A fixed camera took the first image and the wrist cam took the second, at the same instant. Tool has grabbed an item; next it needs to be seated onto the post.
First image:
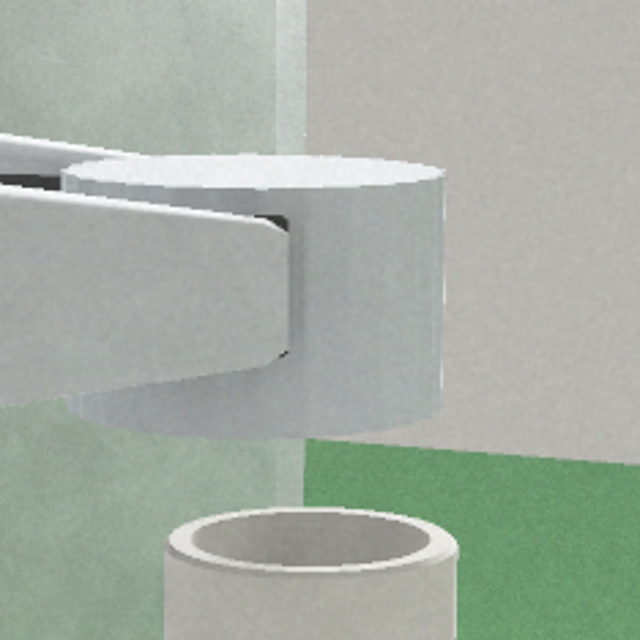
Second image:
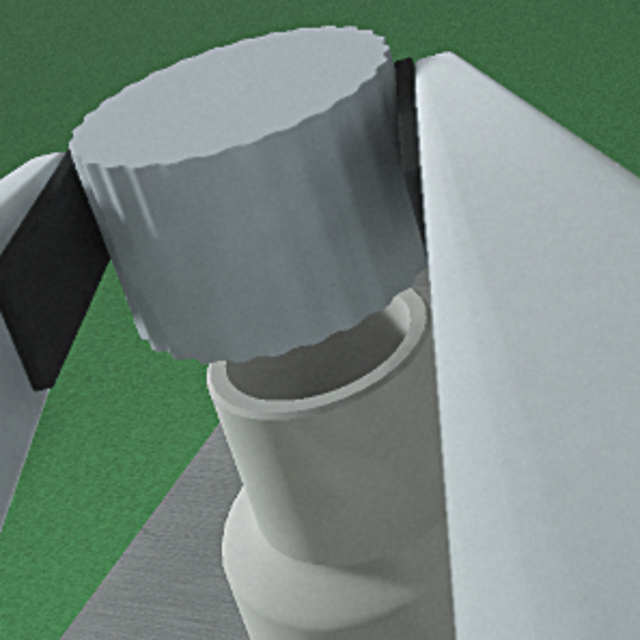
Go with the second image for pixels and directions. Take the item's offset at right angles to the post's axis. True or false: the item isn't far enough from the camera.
True

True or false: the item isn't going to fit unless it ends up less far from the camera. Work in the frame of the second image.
False

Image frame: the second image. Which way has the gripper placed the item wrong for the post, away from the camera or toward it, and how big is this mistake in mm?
Toward the camera, 4.4 mm.
